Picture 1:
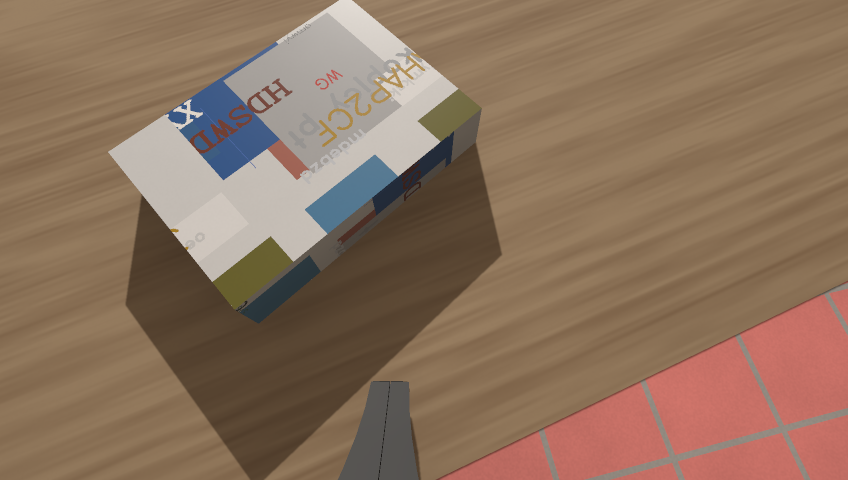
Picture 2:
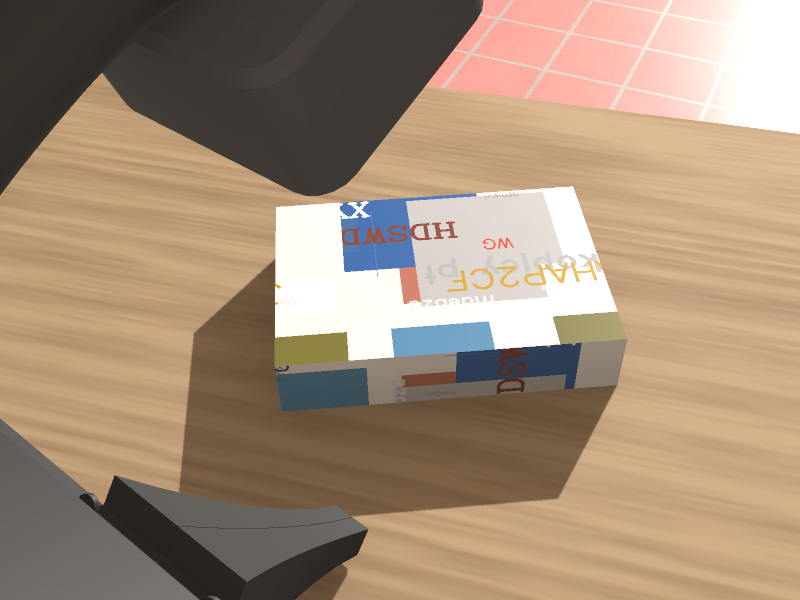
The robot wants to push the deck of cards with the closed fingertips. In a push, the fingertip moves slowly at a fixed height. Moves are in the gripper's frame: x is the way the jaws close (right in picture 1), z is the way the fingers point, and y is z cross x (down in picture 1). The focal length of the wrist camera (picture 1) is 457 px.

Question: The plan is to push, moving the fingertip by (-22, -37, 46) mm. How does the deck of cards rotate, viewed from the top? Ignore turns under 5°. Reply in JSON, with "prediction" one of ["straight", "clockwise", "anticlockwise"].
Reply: {"prediction": "straight"}
